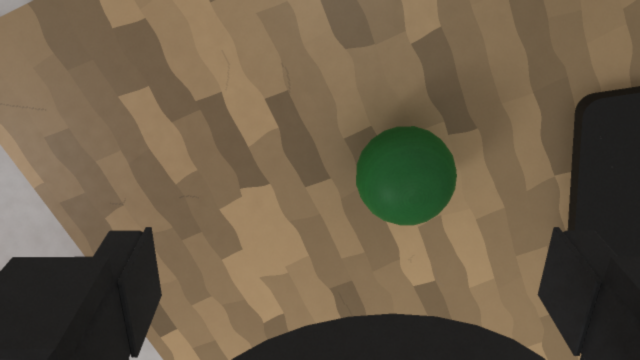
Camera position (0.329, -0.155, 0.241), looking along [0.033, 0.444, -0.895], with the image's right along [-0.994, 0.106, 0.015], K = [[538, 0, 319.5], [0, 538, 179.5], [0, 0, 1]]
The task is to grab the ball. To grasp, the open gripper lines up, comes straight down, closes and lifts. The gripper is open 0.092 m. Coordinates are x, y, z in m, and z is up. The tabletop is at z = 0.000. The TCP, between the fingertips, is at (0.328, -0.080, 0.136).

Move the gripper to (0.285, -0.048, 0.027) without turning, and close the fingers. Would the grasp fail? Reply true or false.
false

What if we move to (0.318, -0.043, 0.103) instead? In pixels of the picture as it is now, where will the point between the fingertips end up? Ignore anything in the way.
(383, 293)

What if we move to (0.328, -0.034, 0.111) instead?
(358, 333)
